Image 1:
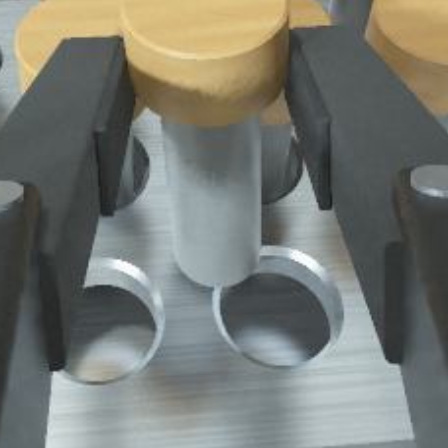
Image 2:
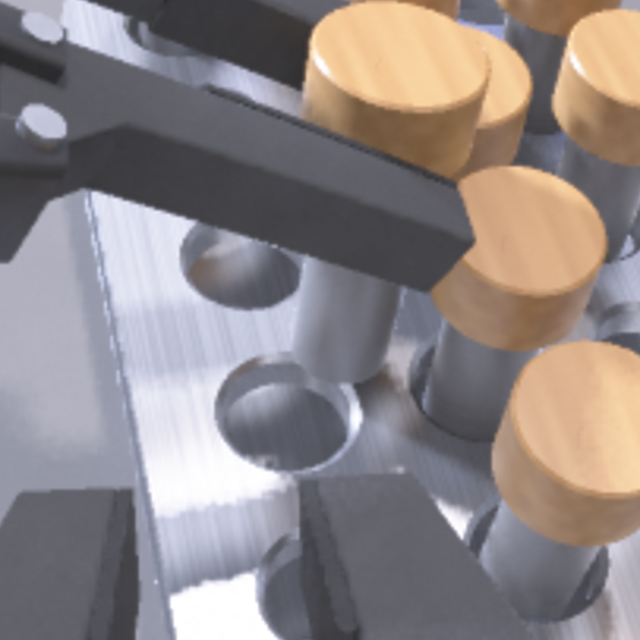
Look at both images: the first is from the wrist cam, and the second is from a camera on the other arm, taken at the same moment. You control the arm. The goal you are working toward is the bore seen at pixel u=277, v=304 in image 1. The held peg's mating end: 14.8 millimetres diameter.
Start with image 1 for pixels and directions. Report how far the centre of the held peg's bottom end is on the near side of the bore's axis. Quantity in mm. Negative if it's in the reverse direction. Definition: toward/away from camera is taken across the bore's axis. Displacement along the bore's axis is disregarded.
-6.6
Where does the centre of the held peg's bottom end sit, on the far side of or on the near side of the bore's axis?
far side
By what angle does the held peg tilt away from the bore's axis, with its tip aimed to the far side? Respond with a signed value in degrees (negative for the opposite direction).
-3
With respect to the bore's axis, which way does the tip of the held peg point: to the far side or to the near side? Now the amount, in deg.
3° to the near side
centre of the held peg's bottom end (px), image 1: (217, 248)
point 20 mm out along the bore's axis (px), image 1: (291, 238)
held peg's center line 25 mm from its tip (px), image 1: (212, 151)
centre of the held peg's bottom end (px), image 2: (338, 346)
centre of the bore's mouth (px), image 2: (287, 411)
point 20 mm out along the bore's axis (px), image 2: (296, 330)
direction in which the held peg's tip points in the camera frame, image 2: [-0.03, 0.62, 0.78]
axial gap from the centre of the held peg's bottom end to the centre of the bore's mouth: 2.0 mm
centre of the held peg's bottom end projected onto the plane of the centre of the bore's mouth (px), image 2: (337, 353)
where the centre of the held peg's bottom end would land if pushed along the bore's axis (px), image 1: (216, 254)
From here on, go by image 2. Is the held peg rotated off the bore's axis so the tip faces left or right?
left
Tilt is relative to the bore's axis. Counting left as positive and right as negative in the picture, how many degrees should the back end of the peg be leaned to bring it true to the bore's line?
3°
